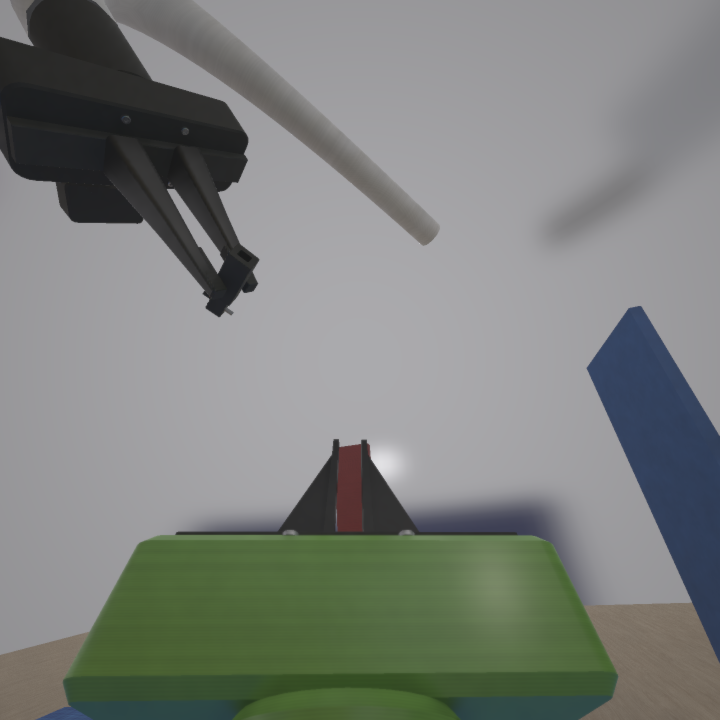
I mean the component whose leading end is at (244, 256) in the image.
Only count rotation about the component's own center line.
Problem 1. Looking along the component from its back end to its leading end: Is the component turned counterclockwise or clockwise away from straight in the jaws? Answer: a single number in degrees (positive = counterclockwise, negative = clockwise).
-30
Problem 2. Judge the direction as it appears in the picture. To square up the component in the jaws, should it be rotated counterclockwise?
No
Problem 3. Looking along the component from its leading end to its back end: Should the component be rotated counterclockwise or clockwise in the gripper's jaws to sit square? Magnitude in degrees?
Clockwise, 30°
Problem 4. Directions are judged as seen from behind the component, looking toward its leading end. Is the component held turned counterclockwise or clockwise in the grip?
Clockwise
